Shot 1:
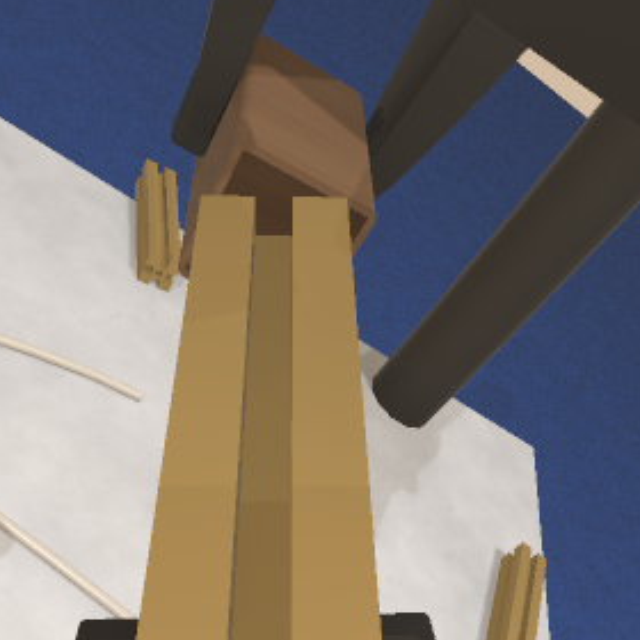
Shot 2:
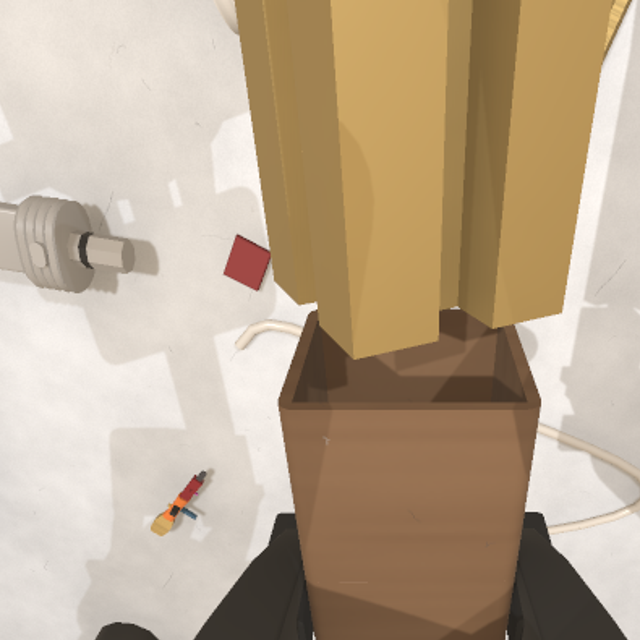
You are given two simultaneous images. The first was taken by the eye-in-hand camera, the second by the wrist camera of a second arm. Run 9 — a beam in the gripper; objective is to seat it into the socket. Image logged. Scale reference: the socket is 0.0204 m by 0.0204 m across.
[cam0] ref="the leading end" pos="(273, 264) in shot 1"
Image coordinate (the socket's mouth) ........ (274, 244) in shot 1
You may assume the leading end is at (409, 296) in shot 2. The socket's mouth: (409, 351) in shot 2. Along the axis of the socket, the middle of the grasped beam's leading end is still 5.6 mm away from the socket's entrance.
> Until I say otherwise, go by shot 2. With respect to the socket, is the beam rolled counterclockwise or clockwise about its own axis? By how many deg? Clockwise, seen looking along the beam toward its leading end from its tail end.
28 degrees counterclockwise
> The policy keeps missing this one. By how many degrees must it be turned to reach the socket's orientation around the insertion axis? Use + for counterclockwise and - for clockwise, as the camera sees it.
-28°
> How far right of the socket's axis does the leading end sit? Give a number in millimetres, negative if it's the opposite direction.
0.0
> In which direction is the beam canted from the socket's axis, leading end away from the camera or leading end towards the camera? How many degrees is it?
0 degrees
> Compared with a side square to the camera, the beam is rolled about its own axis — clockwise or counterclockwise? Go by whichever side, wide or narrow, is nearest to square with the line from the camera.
counterclockwise
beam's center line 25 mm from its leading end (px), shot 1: (270, 370)
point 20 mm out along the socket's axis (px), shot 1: (271, 321)
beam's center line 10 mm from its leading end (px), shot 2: (409, 178)
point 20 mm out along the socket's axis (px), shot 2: (409, 116)
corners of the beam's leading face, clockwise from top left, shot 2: (274, 281), (447, 253), (562, 313), (353, 359)
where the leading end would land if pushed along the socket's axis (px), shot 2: (409, 351)
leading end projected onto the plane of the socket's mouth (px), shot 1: (274, 244)
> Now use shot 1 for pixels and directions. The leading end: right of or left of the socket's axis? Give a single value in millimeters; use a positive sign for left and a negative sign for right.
0.0
